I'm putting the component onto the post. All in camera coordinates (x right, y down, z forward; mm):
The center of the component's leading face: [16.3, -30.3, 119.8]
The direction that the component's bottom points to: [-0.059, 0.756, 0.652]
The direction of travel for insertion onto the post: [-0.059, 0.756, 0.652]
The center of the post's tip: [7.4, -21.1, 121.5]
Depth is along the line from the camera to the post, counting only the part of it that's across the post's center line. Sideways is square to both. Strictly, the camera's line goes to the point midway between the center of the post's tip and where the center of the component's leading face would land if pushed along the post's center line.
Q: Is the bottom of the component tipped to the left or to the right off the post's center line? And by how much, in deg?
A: 0°

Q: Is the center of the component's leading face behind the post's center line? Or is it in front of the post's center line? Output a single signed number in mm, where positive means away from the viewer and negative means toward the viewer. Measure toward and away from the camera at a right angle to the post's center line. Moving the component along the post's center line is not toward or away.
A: 5.8

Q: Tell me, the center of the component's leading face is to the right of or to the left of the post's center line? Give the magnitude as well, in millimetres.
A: right, 7.6 mm
